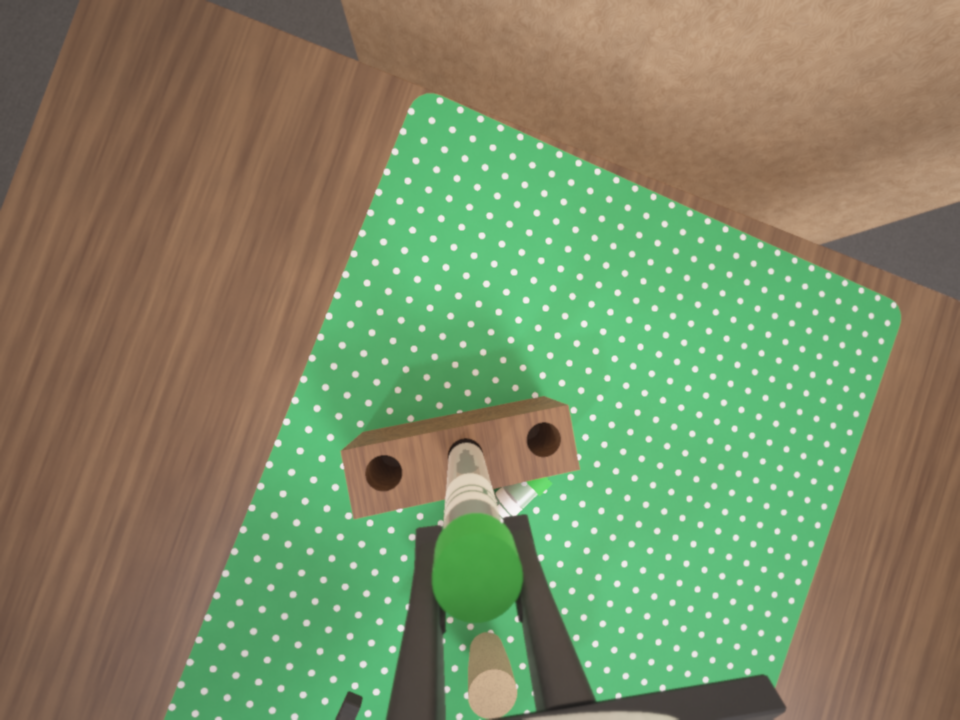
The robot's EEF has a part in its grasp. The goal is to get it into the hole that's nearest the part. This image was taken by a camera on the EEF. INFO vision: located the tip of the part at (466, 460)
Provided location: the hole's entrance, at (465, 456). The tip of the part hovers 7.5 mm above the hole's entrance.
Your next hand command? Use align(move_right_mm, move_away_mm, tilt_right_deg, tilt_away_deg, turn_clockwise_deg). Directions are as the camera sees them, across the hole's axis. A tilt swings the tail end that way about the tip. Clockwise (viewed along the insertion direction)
align(0.1, -0.3, 2, 0, 0)
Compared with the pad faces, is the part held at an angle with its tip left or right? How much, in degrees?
0 degrees
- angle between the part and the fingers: 34 degrees
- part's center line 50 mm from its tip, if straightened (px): (472, 493)
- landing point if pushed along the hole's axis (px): (465, 456)
